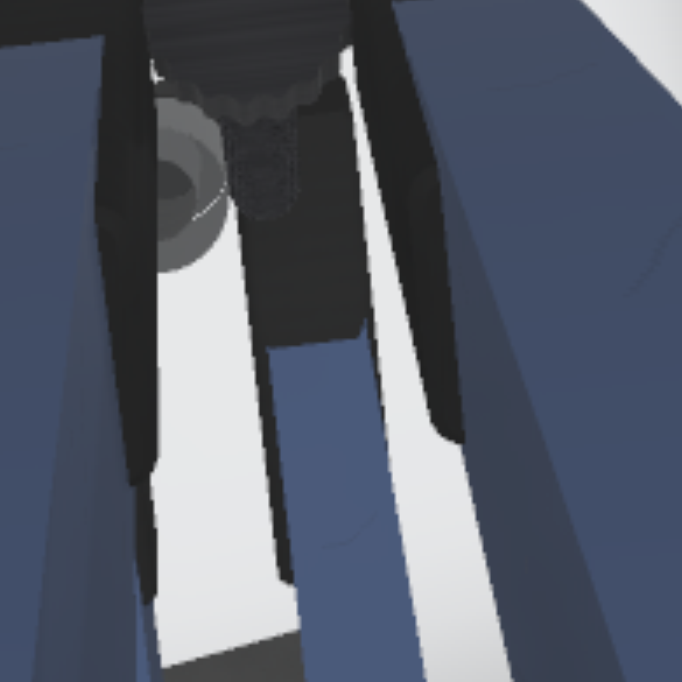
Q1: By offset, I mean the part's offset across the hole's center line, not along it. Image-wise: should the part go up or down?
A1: Down
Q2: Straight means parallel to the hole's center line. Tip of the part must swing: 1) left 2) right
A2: 1
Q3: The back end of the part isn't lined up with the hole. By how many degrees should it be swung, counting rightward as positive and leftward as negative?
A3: +2°
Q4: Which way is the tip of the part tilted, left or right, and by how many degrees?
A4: Right, 2 degrees
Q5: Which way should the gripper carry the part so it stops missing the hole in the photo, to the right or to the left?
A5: It should carry it to the left.
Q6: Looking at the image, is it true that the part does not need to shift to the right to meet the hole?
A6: Yes
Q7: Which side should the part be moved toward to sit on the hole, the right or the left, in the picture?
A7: left
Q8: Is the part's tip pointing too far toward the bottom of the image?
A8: Yes
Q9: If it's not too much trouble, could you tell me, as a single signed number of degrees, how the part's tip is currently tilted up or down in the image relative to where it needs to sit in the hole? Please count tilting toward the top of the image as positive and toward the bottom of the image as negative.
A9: -21°
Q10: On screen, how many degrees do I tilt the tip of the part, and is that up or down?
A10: 21°, up
